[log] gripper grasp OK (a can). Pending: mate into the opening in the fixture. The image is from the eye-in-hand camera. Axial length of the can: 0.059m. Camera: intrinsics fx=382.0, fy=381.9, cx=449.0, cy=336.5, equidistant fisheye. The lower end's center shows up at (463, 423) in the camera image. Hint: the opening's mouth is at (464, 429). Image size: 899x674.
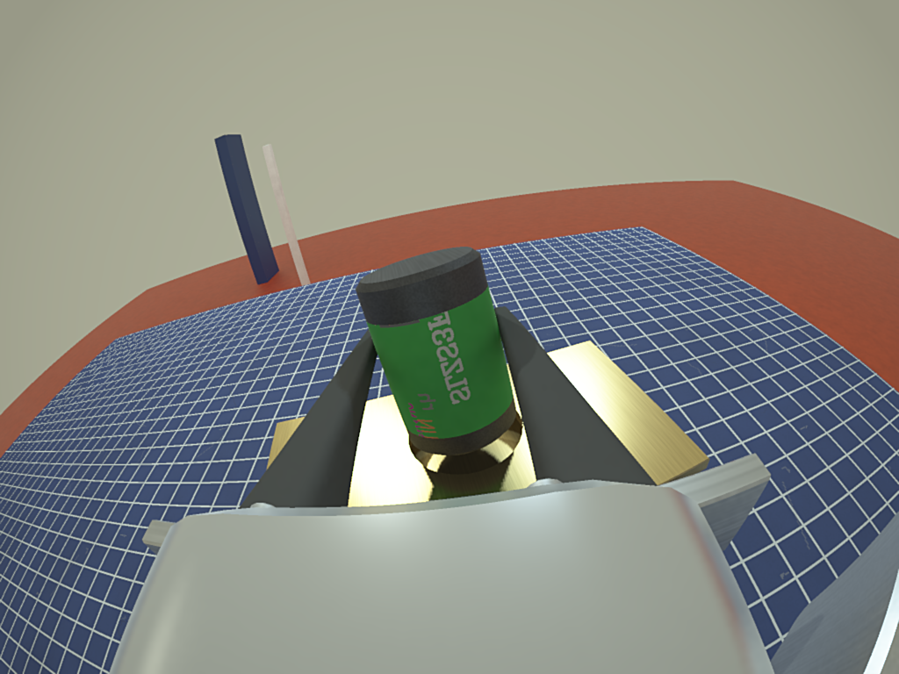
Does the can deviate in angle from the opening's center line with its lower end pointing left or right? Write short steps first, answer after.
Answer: Lower end at (463, 423)
50 mm back along its center line: (423, 290)
If it were straight, that would be at (436, 295)
The difference has a component of 12.6 px left
At about 3.34 px/mm, that's 12.6 / 3.34 = 3.8 mm
Its top leans asin(3.8 / 50) = 4° that way, so its lower end points right
Answer: Right
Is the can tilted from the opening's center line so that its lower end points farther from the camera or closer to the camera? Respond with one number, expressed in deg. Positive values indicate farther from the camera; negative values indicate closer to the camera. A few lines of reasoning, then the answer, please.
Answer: Lower end at (463, 423)
50 mm back along its center line: (423, 290)
If it were straight, that would be at (436, 295)
The difference has a component of 9.1 px farther from the camera
At about 1.23 px/mm, that's 9.1 / 1.23 = 7.4 mm
Its top leans asin(7.4 / 50) = 9° that way, so its lower end points closer to the camera
Answer: -9
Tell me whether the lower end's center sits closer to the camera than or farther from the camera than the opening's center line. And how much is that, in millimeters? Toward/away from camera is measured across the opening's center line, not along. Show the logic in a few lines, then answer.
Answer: Lower end at (463, 423), opening at (464, 429)
Gap along the axis ≈ 4.1 mm
Pushed straight in, it lands at (464, 431)
Its miss has a component of 1.6 px closer to the camera
Scale that way ≈ 1.84 px/mm
Offset = 1.6 / 1.84 = 0.9 mm
Answer: Closer, 0.9 mm
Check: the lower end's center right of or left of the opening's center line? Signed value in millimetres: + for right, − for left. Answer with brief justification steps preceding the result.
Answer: Lower end at (463, 423), opening at (464, 429)
Gap along the axis ≈ 4.1 mm
Pushed straight in, it lands at (464, 431)
Its miss has a component of 0.4 px left
Scale that way ≈ 2.74 px/mm
Offset = 0.4 / 2.74 = 0.1 mm
Answer: -0.1
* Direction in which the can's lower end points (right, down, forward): [0.26, 0.90, 0.34]
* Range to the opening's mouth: 14.1 cm
